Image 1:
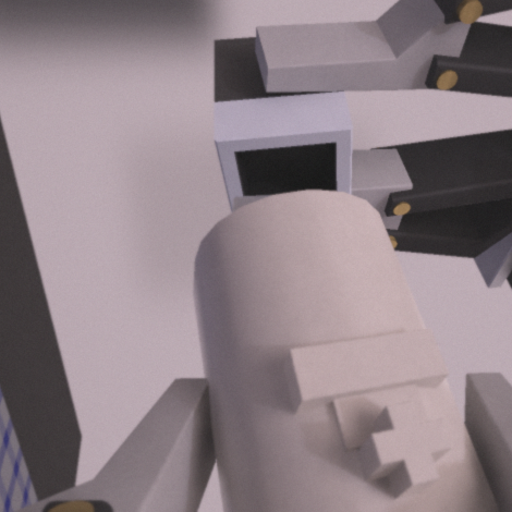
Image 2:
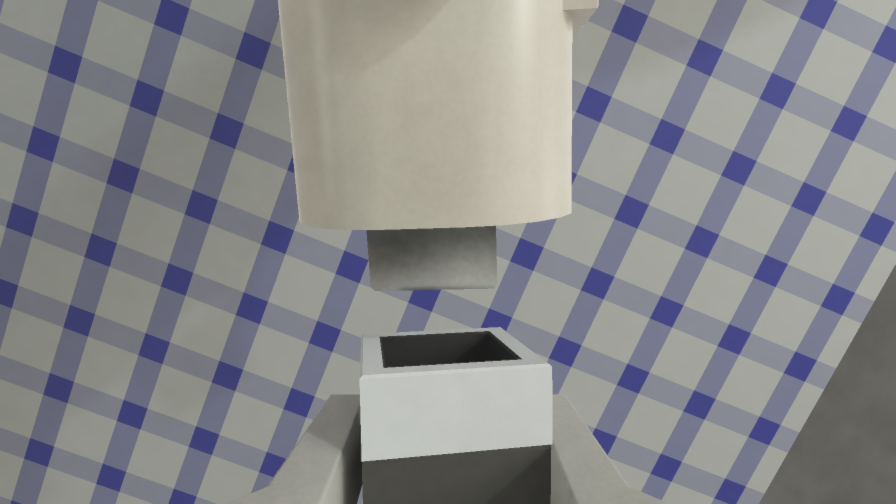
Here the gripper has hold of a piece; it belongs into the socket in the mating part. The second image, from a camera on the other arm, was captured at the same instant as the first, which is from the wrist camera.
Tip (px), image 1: [276, 225]
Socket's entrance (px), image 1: [289, 182]
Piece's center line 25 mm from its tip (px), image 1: [305, 336]
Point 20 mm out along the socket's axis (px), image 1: [298, 257]
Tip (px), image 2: [439, 275]
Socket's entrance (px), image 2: [443, 346]
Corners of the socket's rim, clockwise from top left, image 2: [381, 337], [487, 331], [519, 358], [386, 367]
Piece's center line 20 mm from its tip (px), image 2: [433, 155]
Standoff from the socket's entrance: 11.3 mm
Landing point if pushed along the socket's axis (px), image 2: [440, 342]
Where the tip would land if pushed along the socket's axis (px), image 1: [273, 184]
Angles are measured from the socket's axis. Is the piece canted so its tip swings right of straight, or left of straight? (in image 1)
Left
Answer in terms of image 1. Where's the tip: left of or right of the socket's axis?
Left
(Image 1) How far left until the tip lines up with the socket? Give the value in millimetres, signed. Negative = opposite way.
-3.5
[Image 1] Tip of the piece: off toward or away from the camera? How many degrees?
Toward, 3°
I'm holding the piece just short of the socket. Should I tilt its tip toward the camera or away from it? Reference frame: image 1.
Away from the camera.
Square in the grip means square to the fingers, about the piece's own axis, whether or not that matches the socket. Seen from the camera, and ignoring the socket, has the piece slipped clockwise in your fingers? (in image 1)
Yes
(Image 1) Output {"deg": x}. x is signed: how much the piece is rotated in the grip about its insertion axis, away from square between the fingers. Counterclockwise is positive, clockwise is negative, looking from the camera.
{"deg": -14}
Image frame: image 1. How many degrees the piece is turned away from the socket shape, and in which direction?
13° clockwise
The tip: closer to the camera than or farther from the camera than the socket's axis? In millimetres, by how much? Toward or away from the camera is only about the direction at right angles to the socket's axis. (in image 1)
0.1 mm farther
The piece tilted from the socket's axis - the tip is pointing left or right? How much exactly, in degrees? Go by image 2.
2 degrees right
